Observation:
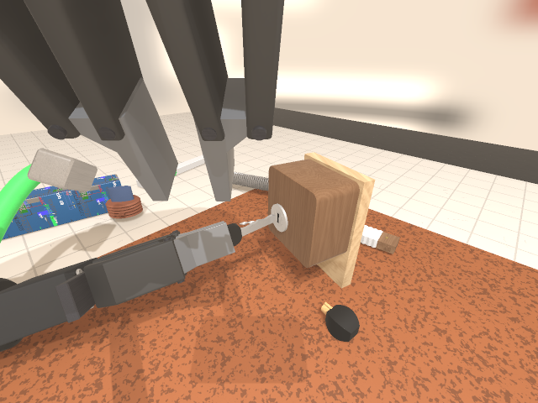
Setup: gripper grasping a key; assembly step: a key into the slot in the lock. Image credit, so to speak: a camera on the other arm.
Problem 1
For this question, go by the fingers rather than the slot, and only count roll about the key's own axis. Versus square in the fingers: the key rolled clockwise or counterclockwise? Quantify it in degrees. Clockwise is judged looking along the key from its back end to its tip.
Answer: Can't tell exactly from this view: somewhere between 61 degrees clockwise and 16 degrees clockwise. A closer look or another angle would help.
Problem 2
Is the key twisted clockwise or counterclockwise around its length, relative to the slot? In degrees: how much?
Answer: Unclear from this view: somewhere between 22 degrees clockwise and 23 degrees counterclockwise. I'd look again from closer, or from another side.
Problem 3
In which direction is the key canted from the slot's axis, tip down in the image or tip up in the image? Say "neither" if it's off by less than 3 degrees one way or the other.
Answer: Up
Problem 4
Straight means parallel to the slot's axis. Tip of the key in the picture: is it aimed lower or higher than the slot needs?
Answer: higher
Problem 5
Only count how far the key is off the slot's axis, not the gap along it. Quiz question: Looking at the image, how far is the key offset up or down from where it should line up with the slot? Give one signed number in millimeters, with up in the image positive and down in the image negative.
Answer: +2.0 mm
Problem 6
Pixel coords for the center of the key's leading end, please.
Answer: [274, 216]
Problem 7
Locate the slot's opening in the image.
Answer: [278, 218]
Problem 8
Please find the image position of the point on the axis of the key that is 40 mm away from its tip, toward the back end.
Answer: [233, 234]
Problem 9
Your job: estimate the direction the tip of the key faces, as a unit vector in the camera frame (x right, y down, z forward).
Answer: [0.83, -0.34, 0.44]
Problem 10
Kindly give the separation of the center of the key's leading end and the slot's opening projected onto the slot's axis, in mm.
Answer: 1.7 mm
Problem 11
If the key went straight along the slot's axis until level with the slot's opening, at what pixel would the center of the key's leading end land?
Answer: [276, 216]
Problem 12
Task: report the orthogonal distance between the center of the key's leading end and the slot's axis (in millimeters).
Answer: 2.6 mm
